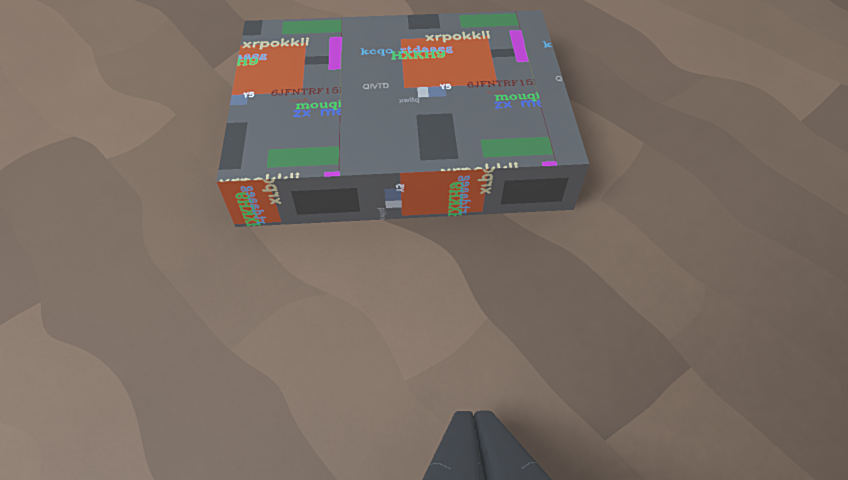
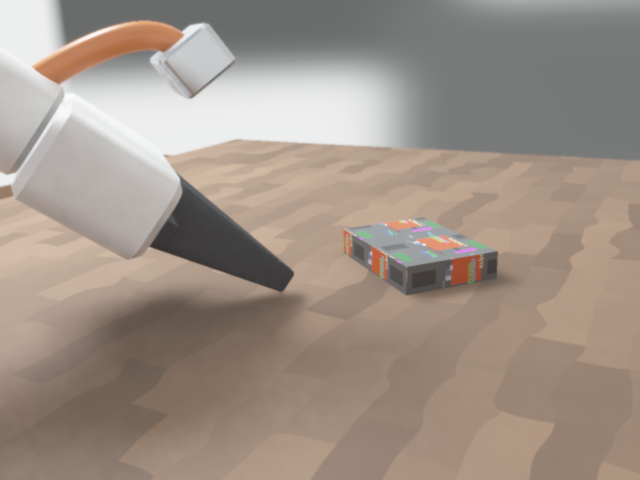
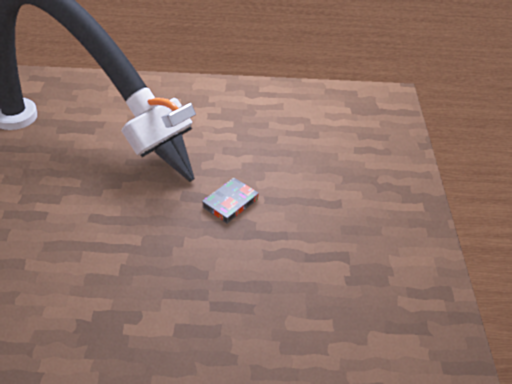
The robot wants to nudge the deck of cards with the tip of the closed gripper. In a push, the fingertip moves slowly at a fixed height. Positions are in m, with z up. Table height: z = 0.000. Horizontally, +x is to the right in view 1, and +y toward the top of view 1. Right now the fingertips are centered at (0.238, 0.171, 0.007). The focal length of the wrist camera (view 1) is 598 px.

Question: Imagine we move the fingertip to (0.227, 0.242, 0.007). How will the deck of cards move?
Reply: It slides along with almost no turn.

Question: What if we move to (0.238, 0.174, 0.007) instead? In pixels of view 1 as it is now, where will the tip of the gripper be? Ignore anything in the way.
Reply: (471, 424)

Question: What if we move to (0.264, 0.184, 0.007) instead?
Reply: (595, 373)

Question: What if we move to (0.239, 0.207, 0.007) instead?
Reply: (465, 277)

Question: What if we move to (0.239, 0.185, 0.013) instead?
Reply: (476, 355)

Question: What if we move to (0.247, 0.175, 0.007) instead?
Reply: (514, 416)
